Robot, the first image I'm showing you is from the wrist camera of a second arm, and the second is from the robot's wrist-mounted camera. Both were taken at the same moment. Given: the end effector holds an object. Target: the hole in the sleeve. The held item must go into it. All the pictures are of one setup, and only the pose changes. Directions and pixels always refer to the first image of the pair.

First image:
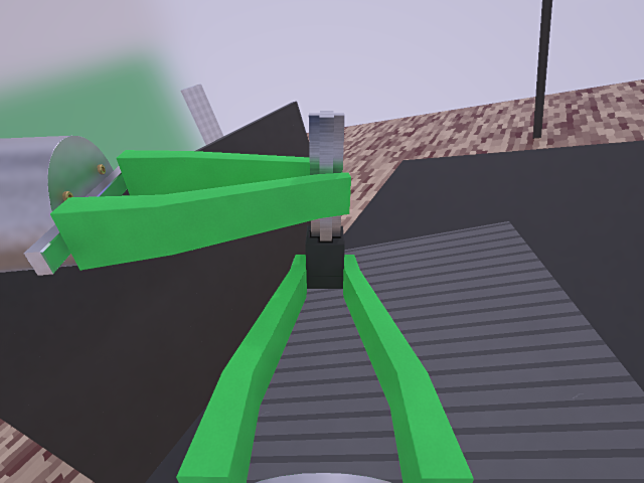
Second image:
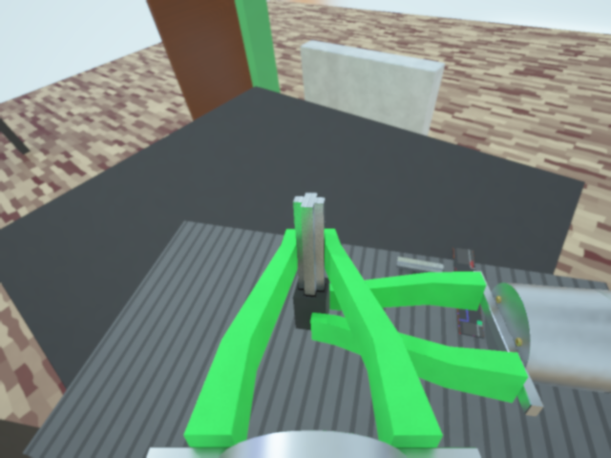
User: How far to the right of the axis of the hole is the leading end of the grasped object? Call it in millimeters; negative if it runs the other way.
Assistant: 0.5
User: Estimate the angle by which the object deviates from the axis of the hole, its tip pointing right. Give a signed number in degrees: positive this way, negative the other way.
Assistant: 0
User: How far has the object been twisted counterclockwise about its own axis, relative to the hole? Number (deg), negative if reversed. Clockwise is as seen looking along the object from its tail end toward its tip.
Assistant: 0
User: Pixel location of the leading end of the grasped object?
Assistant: [325, 233]

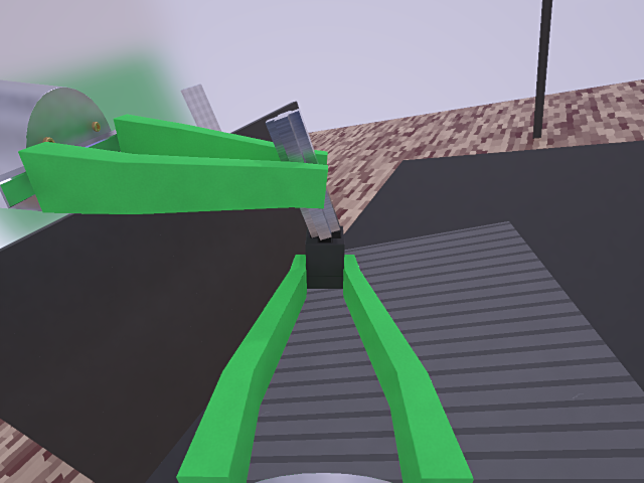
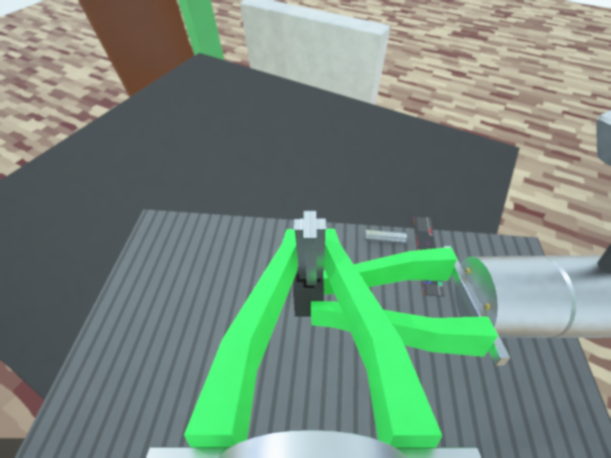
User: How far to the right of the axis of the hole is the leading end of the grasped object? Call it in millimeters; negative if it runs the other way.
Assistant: 0.5
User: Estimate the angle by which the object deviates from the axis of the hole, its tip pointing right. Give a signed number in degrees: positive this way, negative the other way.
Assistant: 18
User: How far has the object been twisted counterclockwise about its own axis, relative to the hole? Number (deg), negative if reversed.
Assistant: 0
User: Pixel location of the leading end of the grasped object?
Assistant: [325, 231]

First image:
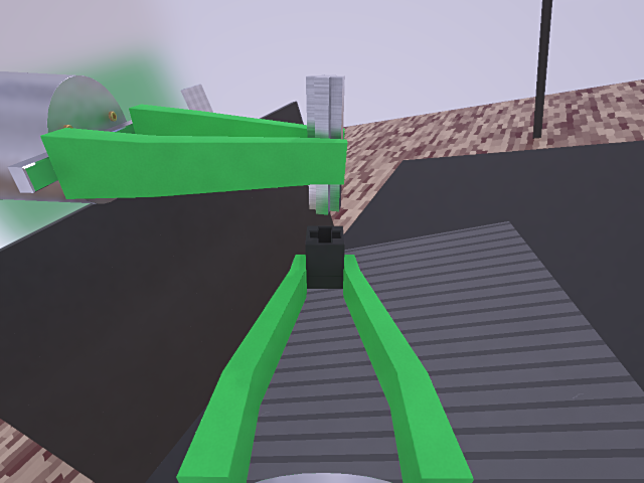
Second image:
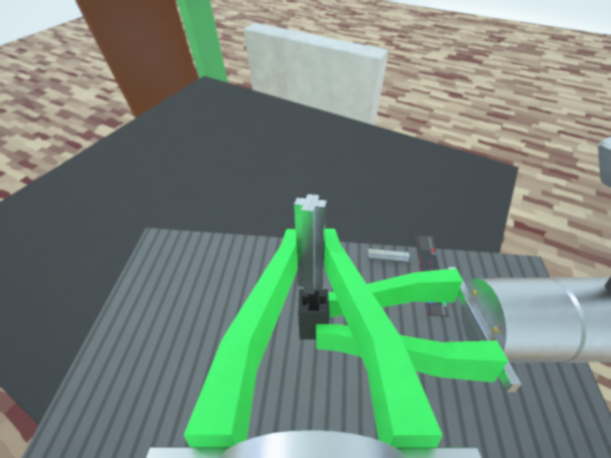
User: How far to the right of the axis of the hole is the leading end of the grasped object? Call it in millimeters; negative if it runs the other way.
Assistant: 0.1
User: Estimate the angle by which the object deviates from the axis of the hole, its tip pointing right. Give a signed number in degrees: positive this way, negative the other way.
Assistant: 0
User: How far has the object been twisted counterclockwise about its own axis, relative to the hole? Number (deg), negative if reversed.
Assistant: -12
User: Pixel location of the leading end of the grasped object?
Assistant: [325, 207]

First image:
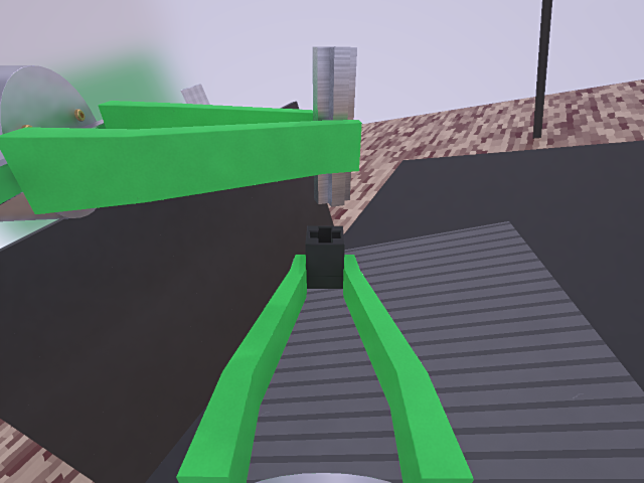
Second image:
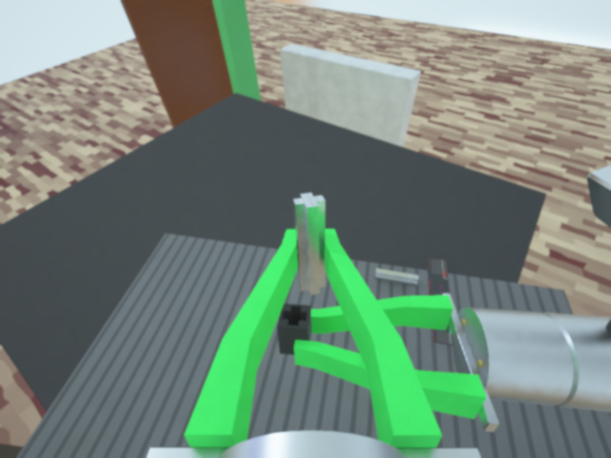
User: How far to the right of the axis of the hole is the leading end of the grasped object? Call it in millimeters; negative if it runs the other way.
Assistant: 3.6
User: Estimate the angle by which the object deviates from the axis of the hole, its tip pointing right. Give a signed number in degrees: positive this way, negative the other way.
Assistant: 0
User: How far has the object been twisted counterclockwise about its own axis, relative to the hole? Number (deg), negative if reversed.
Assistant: 19
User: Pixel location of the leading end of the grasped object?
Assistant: [332, 199]
